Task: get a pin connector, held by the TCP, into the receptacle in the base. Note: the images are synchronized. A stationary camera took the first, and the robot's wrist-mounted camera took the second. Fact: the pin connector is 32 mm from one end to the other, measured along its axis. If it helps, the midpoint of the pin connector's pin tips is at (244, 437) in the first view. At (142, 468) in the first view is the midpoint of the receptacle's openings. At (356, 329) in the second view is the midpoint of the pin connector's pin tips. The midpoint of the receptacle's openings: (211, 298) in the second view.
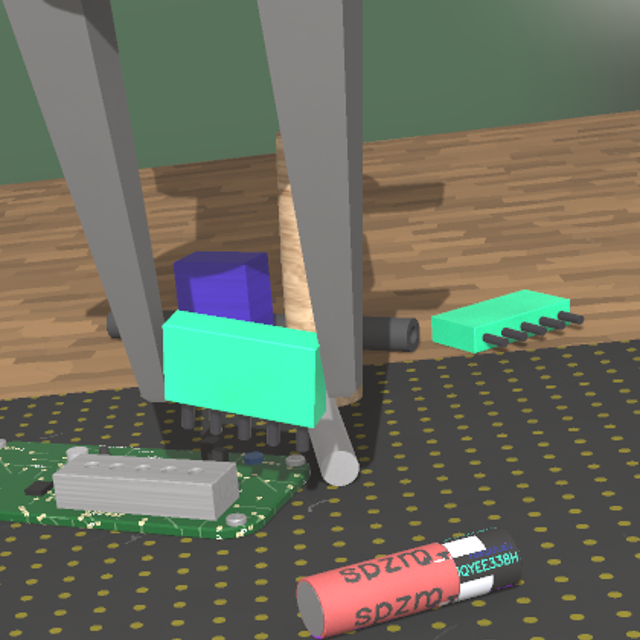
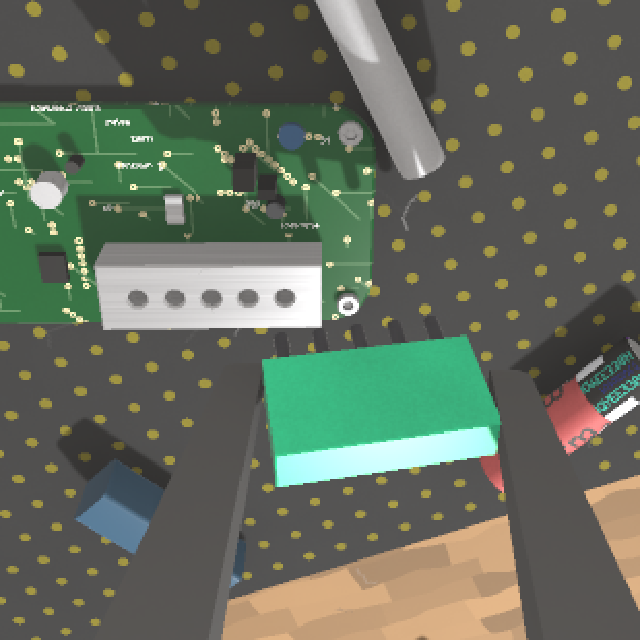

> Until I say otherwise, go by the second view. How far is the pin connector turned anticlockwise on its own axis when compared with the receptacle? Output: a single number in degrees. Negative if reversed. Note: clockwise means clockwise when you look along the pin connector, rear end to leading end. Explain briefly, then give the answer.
Across its leading end, its midline runs from (273, 338) to (437, 320)
Matched to the receptacle, that would run from (273, 338) to (437, 320)
So it's rolled about 0°
Answer: 0
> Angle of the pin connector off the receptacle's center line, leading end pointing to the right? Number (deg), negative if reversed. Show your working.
Leading end at (356, 329)
30 mm back along its center line: (388, 446)
If it were straight, that would be at (362, 431)
The difference has a component of 27.9 px to the right
At about 5.57 px/mm, that's 27.9 / 5.57 = 5.0 mm
Its rear end leans asin(5.0 / 30) = 10° that way, so its leading end points to the left
Answer: -10
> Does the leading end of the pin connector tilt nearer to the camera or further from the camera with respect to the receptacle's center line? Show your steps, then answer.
Leading end at (356, 329)
30 mm back along its center line: (388, 446)
If it were straight, that would be at (362, 431)
The difference has a component of 16.6 px further from the camera
At about 4.3 px/mm, that's 16.6 / 4.3 = 3.9 mm
Its rear end leans asin(3.9 / 30) = 7° that way, so its leading end points nearer to the camera
Answer: nearer
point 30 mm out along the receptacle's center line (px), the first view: (129, 365)
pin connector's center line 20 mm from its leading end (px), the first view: (244, 370)
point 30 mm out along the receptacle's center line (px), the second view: (190, 390)
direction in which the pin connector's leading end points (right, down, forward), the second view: [-0.21, -0.56, 0.80]
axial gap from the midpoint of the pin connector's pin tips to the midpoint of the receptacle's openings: 10.8 mm
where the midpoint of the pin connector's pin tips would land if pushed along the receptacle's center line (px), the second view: (355, 299)
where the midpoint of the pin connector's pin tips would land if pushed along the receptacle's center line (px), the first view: (248, 475)
